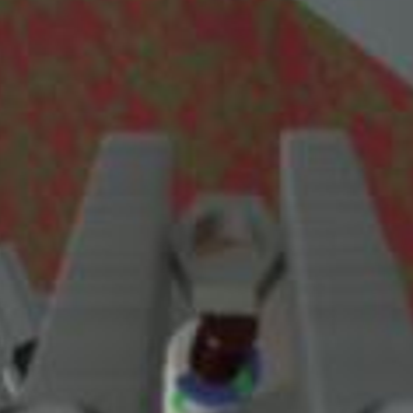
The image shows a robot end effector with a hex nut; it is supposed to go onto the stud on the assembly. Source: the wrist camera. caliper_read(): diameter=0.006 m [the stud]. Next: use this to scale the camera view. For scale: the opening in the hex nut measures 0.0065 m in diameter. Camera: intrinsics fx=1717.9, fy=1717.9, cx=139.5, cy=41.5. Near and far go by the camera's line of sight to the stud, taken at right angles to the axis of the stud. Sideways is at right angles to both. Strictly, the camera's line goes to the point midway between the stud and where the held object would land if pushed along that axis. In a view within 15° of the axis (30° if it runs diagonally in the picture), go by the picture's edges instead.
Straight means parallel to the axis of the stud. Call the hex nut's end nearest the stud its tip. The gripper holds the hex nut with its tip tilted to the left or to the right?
The tip is tilted to the right.
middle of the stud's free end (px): (231, 321)
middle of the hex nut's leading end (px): (227, 268)
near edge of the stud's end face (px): (220, 347)
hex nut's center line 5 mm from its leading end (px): (226, 240)
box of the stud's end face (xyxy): [201, 294, 260, 349]
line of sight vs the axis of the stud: 23°
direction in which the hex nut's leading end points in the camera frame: [0.05, 0.60, 0.80]
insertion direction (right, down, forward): [-0.10, 0.50, 0.86]
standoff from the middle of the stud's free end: 0.0117 m
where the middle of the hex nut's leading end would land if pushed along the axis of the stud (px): (209, 313)
